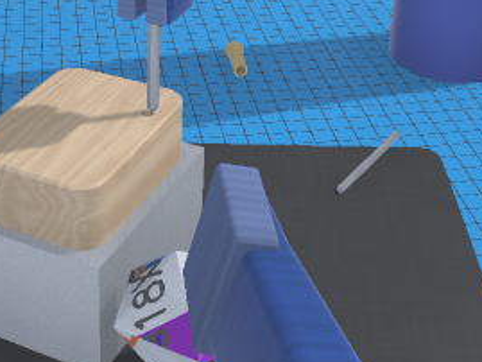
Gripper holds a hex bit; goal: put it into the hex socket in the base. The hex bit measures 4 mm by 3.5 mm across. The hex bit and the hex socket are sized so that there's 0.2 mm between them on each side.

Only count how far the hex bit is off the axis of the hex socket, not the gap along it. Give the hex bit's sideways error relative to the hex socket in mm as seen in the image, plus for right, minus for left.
+2 mm
